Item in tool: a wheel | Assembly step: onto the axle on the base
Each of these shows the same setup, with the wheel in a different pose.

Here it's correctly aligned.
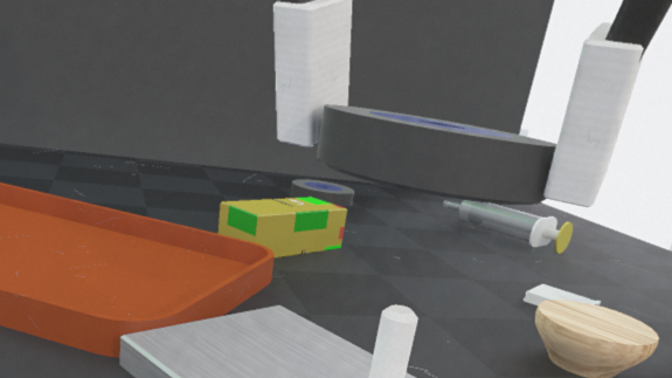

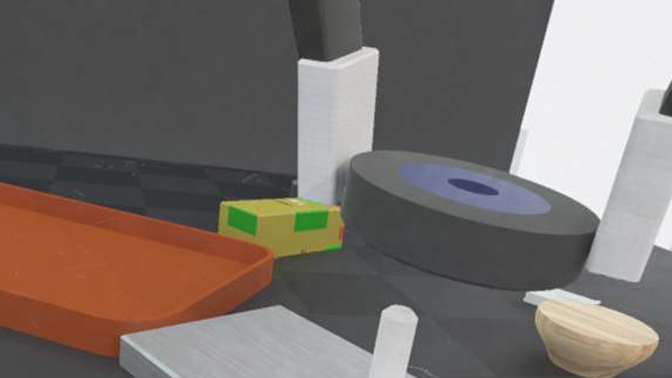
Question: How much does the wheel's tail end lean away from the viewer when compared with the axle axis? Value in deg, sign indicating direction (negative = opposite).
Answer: -5
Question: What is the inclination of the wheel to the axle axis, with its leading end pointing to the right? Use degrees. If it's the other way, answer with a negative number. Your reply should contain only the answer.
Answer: -3
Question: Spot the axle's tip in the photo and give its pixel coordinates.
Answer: [401, 309]

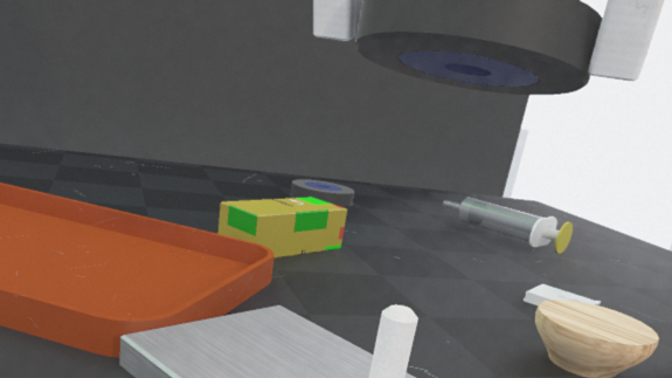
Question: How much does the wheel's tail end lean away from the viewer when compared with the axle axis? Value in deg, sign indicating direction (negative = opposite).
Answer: +8
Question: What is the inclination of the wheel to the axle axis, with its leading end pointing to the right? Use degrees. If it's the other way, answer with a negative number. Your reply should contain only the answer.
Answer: 0
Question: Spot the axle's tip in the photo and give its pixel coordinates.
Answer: [401, 309]

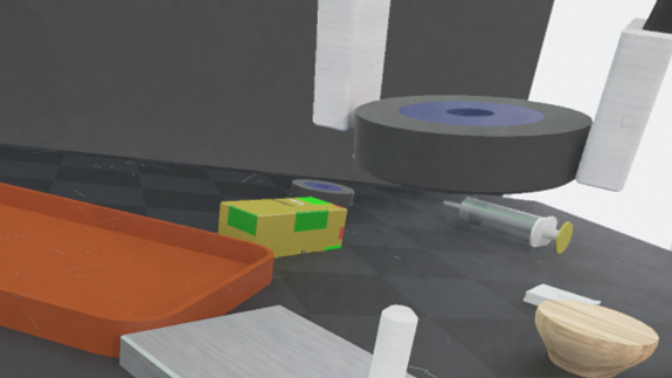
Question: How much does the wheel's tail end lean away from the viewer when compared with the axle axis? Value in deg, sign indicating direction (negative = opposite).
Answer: -8
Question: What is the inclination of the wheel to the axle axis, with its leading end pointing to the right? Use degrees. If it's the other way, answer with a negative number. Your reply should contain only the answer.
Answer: +7
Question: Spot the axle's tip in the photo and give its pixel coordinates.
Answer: [401, 309]

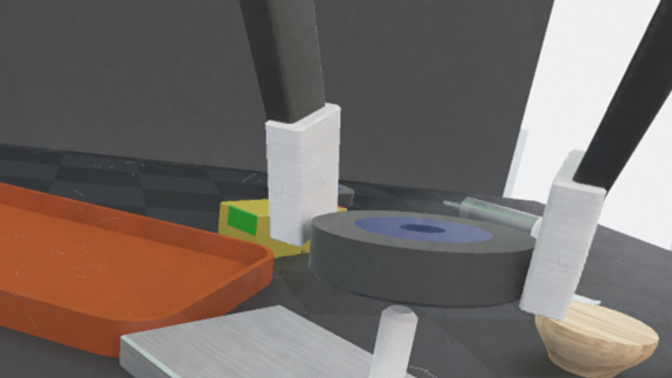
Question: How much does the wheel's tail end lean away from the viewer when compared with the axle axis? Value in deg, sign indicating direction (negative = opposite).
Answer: +2
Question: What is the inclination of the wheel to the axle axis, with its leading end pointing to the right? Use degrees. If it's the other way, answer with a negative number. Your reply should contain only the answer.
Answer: +5
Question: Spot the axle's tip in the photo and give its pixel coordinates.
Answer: [401, 309]

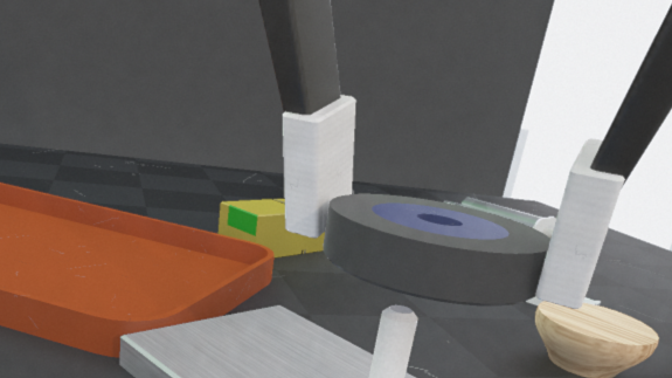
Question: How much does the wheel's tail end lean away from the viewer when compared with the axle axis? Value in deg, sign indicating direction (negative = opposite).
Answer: 0
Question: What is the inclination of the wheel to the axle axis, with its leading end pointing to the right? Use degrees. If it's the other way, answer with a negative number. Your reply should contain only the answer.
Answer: 0
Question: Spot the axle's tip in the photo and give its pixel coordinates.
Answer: [401, 309]

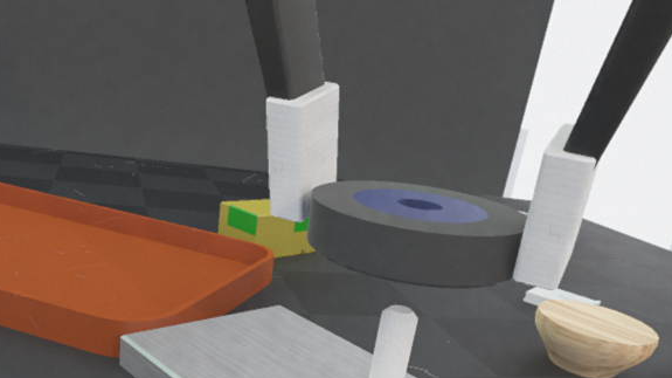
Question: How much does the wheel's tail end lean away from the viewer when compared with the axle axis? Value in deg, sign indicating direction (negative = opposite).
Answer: -2
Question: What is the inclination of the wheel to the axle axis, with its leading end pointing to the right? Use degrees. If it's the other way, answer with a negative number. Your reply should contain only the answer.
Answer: +2
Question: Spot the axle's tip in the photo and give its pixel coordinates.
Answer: [401, 309]

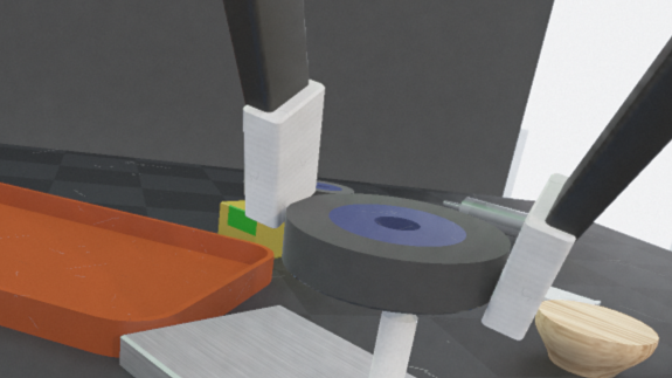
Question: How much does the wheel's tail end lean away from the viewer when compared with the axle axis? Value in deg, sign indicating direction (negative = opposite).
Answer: -4
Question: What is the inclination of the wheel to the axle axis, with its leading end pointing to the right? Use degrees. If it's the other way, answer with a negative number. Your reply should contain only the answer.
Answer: +1
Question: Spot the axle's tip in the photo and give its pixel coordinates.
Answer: [401, 309]
